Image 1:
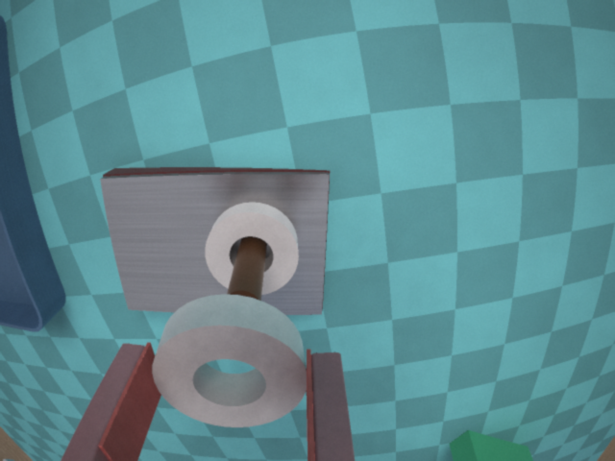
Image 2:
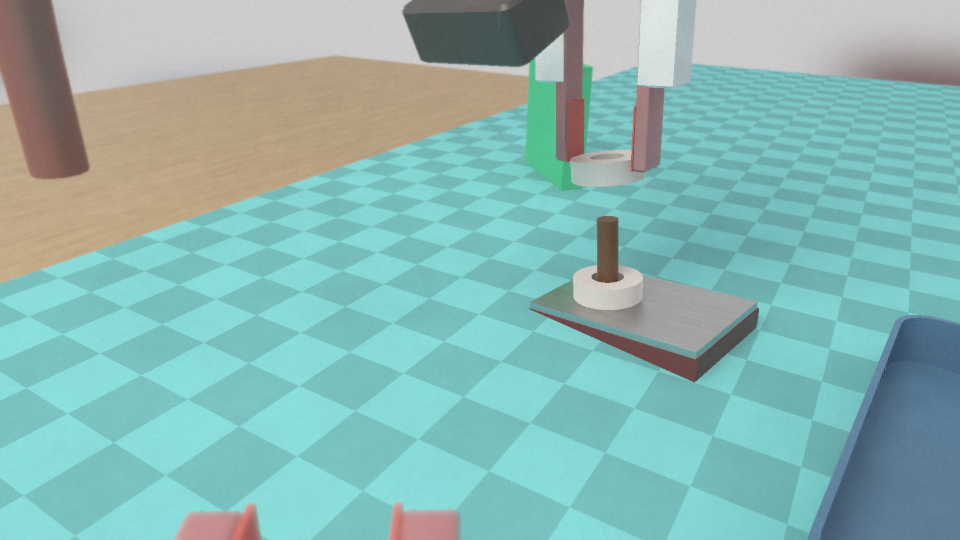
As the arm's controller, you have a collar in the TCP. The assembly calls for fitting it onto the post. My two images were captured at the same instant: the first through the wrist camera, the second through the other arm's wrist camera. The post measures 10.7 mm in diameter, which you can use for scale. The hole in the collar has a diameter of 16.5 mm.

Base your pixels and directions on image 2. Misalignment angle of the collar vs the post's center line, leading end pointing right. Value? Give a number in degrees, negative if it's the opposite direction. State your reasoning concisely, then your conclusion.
Leading end at (608, 179)
10 mm back along its center line: (607, 158)
If it were straight, that would be at (608, 158)
The difference has a component of 1.0 px left
At about 2.13 px/mm, that's 1.0 / 2.13 = 0.5 mm
Its tail end leans asin(0.5 / 10) = 3° that way, so its leading end points right
Answer: 3
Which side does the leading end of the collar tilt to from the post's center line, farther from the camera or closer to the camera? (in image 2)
closer
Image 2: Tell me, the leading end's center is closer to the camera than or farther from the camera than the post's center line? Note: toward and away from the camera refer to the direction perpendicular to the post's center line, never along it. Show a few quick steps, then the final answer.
Image 2: leading end at (608, 179), post at (607, 218)
Image 1: leading end at (231, 351), post at (242, 305)
Let g be the gap along the axis, d the offset away from image 2's camera, and s the offset to the right in image 2
s ≈ 0.3 mm
In image 2 it looks 19.2 mm out along the axis: 0.96 g + 0.29 d = 19.2
In image 1 it looks -0.7 mm across the axis (right is positive): 0.71 d - 0.71 s = -0.7
Solving: g = 20.2 mm, d = -0.7 mm
Answer: closer
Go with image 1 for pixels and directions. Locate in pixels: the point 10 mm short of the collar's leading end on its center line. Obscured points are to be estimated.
(229, 381)
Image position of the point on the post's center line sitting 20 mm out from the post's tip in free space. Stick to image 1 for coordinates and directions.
(234, 352)
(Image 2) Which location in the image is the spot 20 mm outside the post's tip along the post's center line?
(607, 179)
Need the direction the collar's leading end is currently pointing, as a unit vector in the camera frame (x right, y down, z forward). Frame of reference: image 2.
[0.11, 0.94, 0.31]
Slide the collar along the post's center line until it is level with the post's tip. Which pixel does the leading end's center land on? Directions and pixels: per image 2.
(608, 219)
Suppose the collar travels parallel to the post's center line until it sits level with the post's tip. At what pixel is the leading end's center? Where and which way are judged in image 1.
(240, 304)
